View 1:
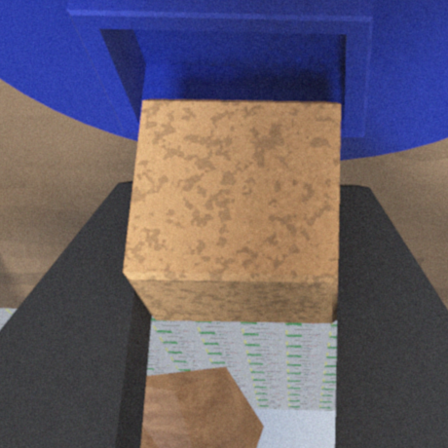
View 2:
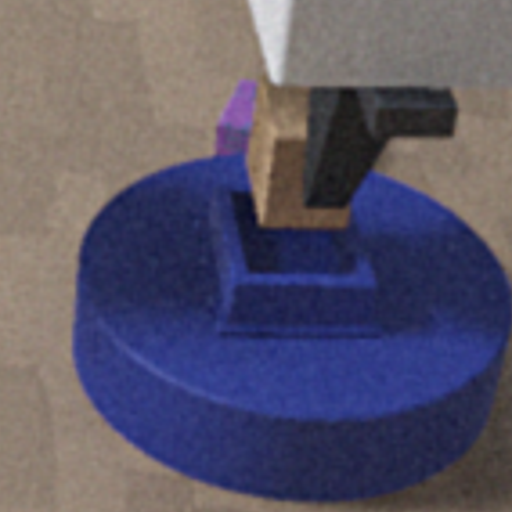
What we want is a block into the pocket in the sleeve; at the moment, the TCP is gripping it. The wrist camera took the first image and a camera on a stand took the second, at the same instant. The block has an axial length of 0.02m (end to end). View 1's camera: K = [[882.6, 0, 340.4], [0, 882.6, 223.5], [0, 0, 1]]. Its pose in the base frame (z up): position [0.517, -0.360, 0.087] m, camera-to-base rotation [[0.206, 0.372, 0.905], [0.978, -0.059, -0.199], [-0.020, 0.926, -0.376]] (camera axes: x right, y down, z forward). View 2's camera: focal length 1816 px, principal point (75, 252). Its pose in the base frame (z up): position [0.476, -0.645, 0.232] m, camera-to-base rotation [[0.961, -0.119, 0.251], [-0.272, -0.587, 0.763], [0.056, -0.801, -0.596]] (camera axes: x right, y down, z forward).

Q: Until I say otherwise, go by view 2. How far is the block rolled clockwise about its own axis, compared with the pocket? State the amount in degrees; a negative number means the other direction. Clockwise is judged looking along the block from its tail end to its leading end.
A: 0

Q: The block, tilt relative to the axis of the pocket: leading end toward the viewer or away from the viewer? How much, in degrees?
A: 0 deg

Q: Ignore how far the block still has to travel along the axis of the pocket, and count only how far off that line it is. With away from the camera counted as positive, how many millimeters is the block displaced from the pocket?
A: 2.1 mm

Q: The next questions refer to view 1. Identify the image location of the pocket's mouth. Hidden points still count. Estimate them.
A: (233, 83)

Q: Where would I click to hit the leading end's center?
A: (248, 132)

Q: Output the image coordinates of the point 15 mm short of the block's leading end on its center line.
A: (240, 255)

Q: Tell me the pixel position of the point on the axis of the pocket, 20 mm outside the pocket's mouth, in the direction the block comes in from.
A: (220, 242)

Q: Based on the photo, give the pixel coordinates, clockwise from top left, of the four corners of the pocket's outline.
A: (98, 28), (346, 34), (344, 128), (138, 123)

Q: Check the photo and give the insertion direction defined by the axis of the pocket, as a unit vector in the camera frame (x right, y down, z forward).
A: [0.02, -0.93, 0.38]

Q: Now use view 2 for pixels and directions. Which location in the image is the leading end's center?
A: (295, 197)

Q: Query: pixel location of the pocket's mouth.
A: (292, 232)

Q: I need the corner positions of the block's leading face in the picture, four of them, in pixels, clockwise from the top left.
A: (249, 167), (324, 168), (342, 228), (264, 227)

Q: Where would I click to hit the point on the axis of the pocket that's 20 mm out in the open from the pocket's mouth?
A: (306, 143)

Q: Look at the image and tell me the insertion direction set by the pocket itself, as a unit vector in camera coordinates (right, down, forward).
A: [-0.06, 0.80, 0.60]

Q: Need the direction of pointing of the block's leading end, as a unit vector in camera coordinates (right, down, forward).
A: [-0.05, 0.80, 0.59]

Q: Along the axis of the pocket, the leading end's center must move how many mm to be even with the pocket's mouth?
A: 6.5 mm

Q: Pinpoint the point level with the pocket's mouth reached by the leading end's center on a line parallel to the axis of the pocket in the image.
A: (290, 225)

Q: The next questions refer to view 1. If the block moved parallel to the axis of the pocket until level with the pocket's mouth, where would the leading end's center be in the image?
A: (251, 83)

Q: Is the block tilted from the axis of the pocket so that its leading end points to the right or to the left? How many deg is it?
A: 0 deg

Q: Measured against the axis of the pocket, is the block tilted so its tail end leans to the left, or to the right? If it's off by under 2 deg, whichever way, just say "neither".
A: neither
